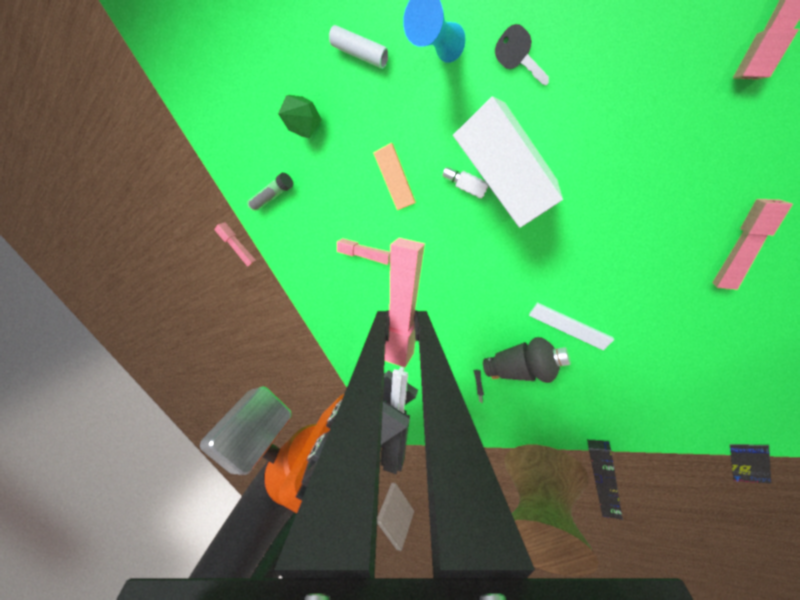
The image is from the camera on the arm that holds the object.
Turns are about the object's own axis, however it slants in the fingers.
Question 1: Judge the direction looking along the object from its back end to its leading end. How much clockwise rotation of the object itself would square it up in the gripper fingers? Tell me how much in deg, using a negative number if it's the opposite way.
-24.0
